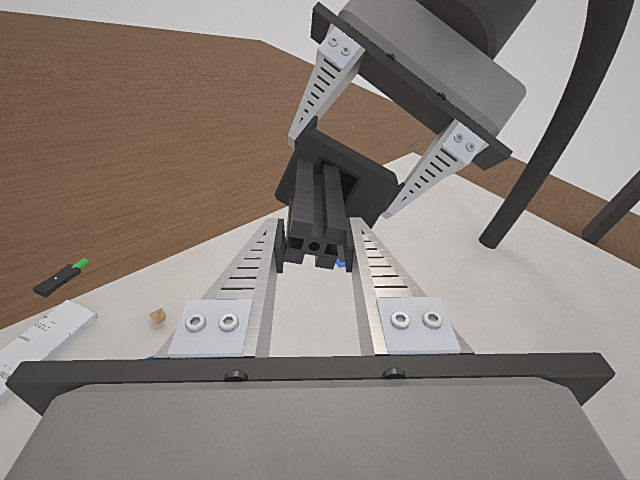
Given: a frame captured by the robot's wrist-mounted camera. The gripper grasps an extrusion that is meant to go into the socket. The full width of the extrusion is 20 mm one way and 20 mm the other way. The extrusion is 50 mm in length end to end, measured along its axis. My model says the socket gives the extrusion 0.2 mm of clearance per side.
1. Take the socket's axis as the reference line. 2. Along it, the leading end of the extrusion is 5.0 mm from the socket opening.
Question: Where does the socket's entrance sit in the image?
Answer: [330, 187]
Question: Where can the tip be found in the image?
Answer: [313, 181]
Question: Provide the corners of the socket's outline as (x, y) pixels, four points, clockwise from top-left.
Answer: [321, 160], [357, 179], [338, 214], [303, 195]
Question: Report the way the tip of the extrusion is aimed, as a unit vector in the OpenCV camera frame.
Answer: [-0.02, -0.62, 0.78]
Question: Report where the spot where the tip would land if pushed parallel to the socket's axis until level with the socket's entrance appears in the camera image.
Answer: [315, 179]
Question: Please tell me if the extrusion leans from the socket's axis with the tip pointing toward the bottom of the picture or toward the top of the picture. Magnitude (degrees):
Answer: 17.5° up
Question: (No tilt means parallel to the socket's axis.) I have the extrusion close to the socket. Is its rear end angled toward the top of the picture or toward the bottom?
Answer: Bottom
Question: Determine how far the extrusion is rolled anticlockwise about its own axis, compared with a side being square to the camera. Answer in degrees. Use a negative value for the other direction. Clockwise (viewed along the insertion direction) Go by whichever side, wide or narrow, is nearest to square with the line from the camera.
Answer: -13.6
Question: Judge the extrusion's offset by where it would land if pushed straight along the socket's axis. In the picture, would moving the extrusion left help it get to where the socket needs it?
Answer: No
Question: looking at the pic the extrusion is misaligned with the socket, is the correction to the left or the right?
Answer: to the right
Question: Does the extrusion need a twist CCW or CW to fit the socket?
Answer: It needs a 12.0° twist CW.
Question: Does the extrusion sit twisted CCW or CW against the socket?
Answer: It sits twisted 12.0° CCW.
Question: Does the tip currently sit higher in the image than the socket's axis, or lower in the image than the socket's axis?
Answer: Higher
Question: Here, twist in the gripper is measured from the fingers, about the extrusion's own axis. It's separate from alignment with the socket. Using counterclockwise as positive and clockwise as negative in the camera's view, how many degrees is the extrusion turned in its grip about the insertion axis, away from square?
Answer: -13.6°
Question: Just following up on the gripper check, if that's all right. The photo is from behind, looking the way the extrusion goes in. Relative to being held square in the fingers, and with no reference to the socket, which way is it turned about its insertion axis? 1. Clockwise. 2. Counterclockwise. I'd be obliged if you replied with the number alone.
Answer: 1
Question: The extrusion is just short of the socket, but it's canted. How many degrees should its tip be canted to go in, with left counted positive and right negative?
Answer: -9.8°
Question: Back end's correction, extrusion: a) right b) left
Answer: b
